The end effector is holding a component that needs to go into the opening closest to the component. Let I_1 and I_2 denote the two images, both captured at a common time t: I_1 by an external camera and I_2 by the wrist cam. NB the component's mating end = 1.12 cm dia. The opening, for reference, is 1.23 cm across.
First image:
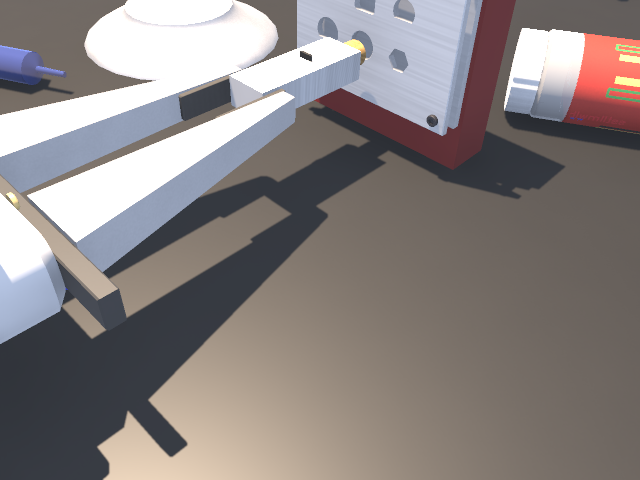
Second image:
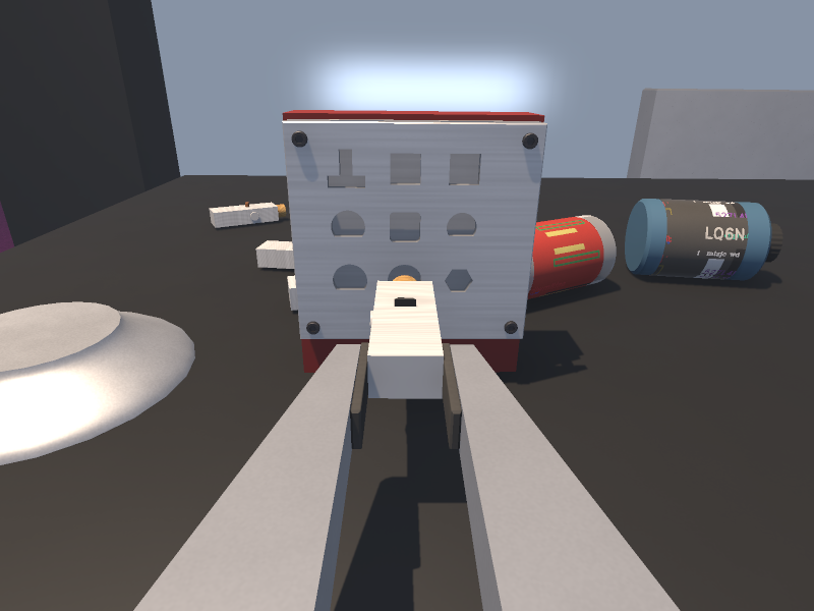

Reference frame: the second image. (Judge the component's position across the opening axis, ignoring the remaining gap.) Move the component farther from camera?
No
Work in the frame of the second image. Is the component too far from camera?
Yes
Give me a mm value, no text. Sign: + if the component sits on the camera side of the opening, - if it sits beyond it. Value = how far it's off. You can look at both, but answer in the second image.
-2
